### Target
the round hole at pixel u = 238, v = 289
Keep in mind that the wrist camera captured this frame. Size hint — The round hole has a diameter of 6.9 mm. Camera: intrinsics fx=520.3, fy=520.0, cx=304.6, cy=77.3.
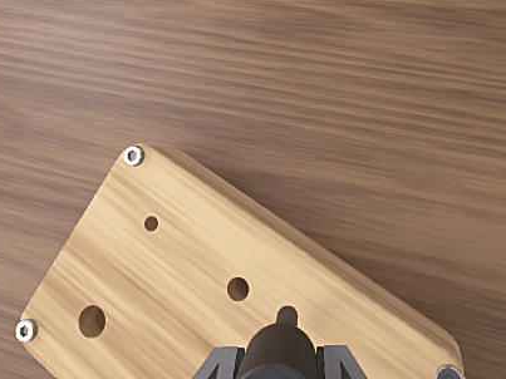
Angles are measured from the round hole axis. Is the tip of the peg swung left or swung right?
It's swung left.
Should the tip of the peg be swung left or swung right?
It should be swung right.
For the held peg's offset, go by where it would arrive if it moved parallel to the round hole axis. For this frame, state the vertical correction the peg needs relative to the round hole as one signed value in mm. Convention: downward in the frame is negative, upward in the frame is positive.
+5.2 mm
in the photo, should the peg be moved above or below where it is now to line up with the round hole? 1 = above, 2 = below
1
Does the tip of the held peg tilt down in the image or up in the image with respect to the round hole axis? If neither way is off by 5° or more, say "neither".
neither
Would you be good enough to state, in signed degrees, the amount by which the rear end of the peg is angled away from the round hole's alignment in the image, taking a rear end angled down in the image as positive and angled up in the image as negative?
+3°
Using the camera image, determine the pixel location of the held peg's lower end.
[287, 316]
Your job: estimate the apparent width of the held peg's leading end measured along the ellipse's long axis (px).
22
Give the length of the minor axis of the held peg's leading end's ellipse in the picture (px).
21
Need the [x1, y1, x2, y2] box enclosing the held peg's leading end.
[277, 305, 297, 327]
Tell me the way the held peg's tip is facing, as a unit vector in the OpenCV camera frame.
[0.01, 0.17, 0.98]
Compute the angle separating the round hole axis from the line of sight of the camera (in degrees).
22
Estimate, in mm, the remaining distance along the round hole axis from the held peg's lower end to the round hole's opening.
6.9 mm
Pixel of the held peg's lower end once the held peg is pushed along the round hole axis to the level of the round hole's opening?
[293, 311]
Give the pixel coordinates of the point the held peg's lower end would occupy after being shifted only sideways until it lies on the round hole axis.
[229, 293]
